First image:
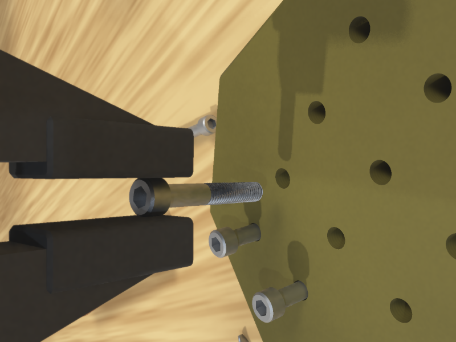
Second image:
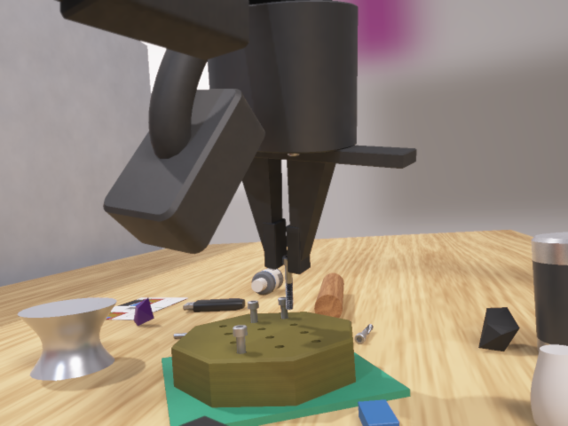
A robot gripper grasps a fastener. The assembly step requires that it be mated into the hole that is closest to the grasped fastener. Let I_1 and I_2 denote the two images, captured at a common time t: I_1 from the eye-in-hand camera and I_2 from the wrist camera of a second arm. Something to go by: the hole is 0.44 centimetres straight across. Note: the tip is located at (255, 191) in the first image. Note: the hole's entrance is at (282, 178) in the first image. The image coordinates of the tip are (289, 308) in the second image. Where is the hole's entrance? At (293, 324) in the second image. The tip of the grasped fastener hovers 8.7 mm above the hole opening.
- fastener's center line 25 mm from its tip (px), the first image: (158, 196)
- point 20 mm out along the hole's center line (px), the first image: (205, 197)
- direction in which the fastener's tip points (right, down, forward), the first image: [0.66, 0.00, 0.75]
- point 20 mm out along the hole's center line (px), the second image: (291, 286)
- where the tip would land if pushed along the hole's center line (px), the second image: (290, 325)
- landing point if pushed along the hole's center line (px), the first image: (286, 183)
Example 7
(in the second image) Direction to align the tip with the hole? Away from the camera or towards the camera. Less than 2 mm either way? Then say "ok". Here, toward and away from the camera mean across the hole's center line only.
ok
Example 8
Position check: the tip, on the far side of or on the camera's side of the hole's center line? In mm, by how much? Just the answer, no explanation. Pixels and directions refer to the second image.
camera's side, 0.3 mm
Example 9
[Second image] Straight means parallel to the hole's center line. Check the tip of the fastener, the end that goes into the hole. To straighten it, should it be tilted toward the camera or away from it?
Toward the camera
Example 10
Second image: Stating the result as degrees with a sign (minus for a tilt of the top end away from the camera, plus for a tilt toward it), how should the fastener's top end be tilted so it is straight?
-14.5°
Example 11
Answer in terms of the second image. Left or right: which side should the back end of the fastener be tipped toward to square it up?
Left
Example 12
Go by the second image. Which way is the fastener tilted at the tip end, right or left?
Left
